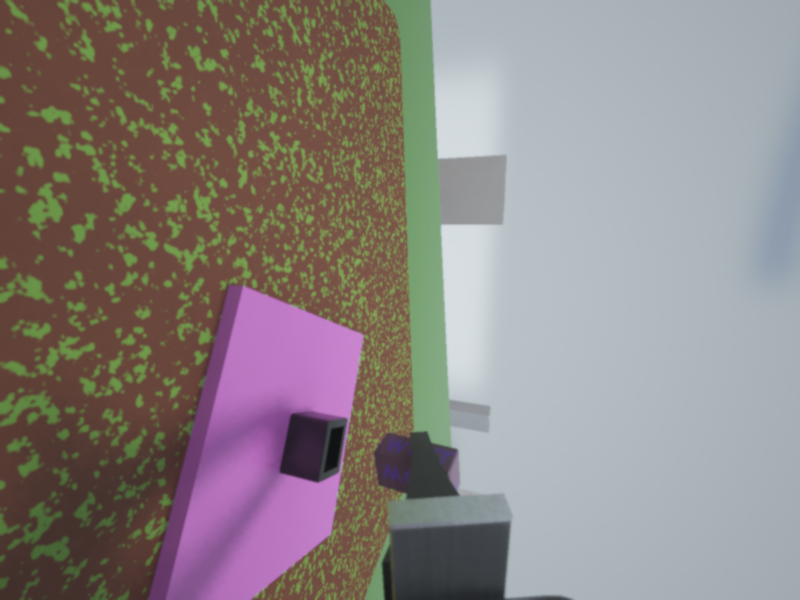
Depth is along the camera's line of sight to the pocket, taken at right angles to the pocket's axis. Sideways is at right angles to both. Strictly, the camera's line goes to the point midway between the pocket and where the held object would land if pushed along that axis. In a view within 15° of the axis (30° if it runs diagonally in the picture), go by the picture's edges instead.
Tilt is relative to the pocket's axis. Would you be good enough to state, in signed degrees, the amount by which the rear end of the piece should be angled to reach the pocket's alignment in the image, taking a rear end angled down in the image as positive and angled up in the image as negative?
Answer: -2°
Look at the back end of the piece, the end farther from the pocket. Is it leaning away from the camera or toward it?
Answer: Toward it
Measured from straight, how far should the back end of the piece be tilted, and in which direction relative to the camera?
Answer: 8°, away from the camera
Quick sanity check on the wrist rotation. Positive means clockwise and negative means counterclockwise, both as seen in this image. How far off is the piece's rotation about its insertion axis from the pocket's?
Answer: -32°
